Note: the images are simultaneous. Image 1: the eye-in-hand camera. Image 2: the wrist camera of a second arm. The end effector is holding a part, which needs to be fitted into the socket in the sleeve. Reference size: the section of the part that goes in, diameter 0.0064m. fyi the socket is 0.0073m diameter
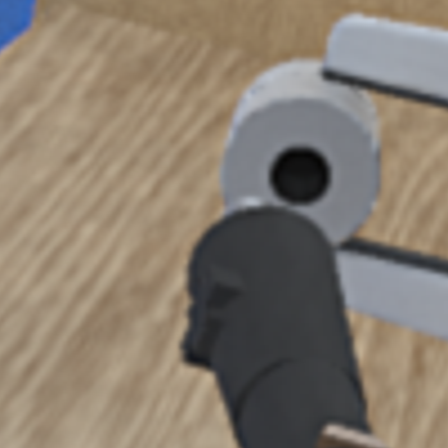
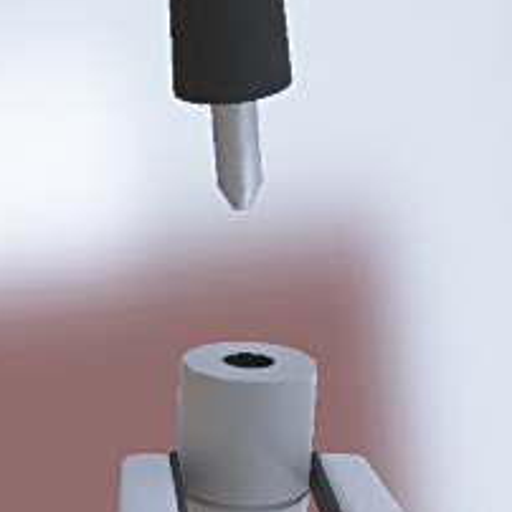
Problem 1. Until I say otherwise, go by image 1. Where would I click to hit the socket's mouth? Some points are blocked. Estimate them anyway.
(300, 176)
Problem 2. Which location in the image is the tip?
(244, 211)
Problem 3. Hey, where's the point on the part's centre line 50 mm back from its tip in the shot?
(299, 416)
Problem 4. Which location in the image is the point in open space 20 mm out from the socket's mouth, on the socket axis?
(296, 210)
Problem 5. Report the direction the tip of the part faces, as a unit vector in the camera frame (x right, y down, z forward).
[-0.02, -0.49, 0.87]
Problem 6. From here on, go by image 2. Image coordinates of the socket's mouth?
(248, 360)
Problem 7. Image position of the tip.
(241, 206)
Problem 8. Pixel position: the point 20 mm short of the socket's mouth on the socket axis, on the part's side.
(255, 224)
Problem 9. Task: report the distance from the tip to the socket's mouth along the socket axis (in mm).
21 mm
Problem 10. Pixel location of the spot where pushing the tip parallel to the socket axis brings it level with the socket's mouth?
(234, 349)
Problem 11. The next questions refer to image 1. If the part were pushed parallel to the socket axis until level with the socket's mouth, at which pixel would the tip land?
(252, 175)
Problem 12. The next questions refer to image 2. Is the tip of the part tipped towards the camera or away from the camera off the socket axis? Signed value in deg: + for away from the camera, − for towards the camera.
12
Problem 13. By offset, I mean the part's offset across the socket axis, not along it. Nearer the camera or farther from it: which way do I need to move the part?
Nearer the camera.
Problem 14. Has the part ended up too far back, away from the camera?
Yes
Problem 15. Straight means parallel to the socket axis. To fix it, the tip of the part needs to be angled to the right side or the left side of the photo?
It needs to be angled to the left side.
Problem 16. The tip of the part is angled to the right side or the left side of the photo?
It is angled to the right side.
